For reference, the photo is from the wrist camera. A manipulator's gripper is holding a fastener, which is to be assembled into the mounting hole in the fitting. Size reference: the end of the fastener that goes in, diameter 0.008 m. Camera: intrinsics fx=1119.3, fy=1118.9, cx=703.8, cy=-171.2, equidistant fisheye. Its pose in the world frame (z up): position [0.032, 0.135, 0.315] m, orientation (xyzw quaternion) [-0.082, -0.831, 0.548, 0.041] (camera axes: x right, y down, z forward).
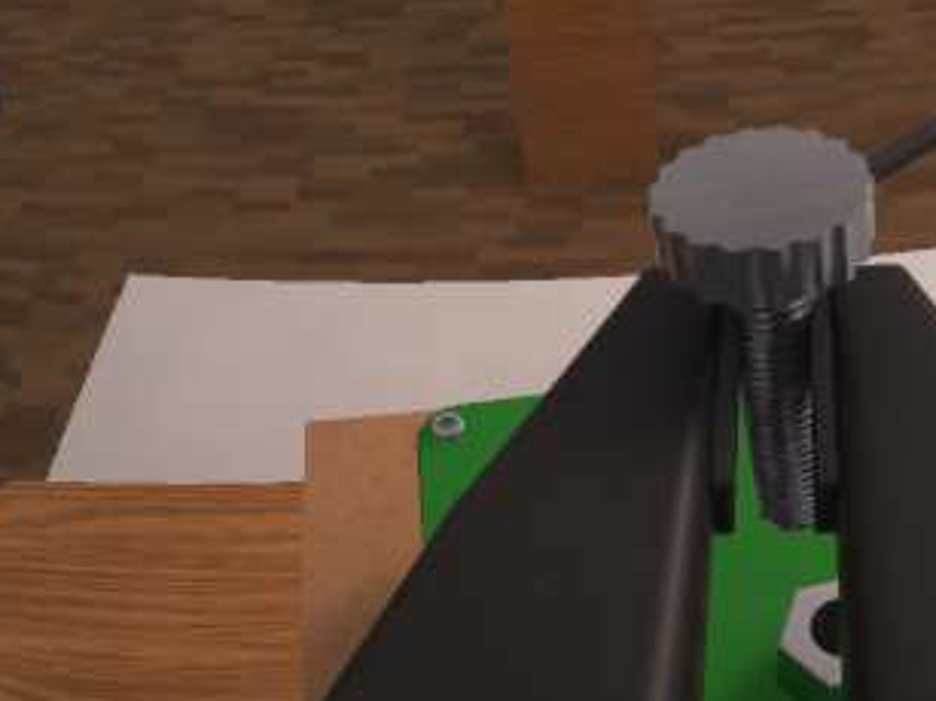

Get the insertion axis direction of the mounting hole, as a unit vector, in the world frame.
[0.00, 0.00, -1.00]
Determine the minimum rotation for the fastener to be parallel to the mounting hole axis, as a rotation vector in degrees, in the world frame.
[-9, -4, 0]
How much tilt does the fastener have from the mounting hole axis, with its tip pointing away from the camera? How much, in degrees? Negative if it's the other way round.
-7
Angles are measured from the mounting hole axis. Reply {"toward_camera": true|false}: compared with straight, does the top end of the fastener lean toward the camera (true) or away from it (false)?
{"toward_camera": false}
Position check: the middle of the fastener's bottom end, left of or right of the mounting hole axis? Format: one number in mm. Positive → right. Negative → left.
-8
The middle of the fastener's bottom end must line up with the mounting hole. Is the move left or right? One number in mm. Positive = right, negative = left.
8
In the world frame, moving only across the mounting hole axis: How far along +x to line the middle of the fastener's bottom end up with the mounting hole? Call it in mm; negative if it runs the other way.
-7
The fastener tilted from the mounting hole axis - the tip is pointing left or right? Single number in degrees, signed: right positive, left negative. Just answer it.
6
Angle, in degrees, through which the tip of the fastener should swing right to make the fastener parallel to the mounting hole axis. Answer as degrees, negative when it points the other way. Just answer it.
-6
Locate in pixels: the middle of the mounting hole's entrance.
(846, 627)
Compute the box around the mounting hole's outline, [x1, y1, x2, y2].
[809, 597, 882, 657]
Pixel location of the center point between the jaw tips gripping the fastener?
(774, 288)
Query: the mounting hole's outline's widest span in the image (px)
73 px
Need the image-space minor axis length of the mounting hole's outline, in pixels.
60 px
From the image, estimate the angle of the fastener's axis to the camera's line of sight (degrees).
40 degrees
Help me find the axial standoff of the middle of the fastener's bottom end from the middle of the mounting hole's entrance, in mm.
31 mm
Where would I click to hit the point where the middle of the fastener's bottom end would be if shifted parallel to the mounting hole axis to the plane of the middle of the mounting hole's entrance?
(785, 626)
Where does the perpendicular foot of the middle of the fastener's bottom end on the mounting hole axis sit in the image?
(866, 505)
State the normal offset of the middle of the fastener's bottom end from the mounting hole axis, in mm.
8 mm
